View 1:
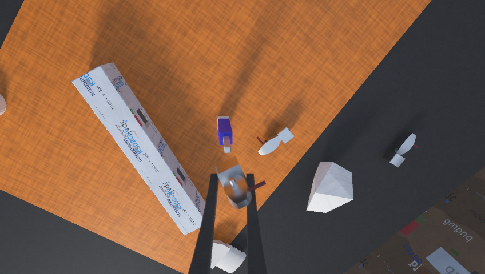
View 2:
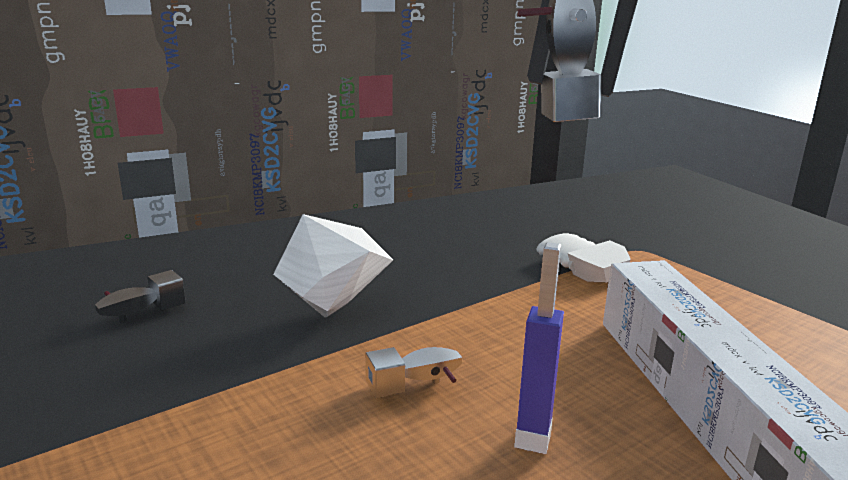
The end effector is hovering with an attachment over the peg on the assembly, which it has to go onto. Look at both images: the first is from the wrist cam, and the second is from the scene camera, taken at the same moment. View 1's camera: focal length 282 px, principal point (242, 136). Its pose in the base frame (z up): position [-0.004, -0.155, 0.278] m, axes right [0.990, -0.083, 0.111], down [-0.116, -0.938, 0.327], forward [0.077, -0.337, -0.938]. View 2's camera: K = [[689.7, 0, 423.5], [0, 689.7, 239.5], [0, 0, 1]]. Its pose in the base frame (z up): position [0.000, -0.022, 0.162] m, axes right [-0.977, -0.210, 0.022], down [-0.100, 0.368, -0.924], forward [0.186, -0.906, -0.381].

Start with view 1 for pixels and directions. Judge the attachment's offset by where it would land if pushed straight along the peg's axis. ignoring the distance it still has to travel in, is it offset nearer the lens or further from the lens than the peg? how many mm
nearer the lens, 4 mm

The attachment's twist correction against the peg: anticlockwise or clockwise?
The twist correction is clockwise.

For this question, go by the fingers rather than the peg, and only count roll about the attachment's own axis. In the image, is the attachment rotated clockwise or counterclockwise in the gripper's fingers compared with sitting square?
counterclockwise

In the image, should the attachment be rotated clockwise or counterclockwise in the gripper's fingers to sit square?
clockwise

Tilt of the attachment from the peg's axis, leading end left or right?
Left

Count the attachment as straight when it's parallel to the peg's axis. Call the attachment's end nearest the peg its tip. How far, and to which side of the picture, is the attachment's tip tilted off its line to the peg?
5.4° to the left

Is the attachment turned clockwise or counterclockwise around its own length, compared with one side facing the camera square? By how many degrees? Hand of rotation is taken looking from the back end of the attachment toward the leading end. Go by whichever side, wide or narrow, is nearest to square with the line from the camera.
Counterclockwise, 5.1 deg

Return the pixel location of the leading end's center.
(229, 170)

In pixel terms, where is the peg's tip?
(227, 150)

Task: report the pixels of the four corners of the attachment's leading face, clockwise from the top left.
(214, 165), (235, 155), (244, 174), (224, 183)

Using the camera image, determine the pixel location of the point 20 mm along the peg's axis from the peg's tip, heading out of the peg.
(229, 160)

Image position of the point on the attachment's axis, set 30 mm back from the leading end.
(238, 194)

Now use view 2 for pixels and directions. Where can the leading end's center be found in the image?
(569, 115)

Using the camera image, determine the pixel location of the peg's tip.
(552, 245)

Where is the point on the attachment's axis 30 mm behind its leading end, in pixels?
(570, 11)

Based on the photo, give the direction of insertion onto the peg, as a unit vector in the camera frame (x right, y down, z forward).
[-0.02, 0.92, 0.38]

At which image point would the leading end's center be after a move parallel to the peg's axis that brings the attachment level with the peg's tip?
(556, 250)

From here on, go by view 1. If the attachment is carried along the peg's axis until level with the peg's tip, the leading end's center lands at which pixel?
(225, 145)
